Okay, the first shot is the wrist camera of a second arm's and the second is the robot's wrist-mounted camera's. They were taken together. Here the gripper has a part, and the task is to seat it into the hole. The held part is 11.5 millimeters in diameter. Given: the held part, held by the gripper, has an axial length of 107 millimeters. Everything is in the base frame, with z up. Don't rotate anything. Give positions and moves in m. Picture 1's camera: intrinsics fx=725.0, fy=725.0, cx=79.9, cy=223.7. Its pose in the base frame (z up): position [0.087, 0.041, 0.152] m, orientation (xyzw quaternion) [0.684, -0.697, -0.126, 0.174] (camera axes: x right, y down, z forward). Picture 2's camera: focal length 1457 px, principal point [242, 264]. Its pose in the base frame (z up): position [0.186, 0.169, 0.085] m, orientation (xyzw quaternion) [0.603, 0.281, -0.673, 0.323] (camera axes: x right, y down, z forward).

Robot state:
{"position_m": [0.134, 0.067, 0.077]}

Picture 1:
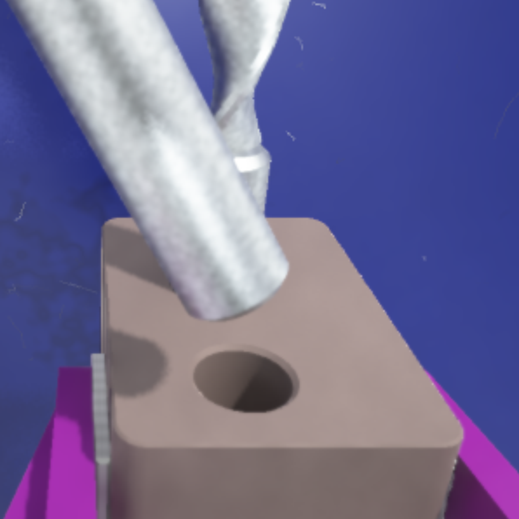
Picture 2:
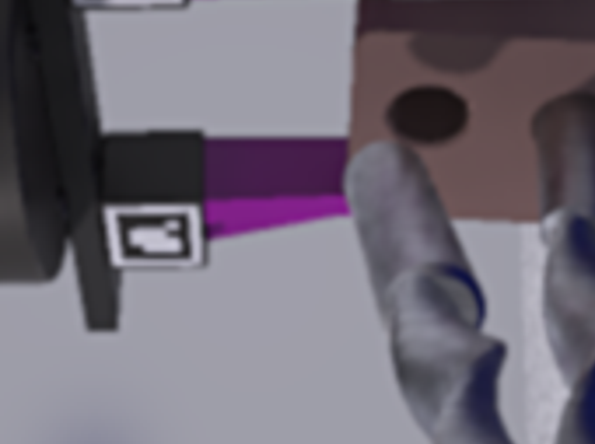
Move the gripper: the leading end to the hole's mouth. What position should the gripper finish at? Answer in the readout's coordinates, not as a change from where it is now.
[0.119, 0.064, 0.071]
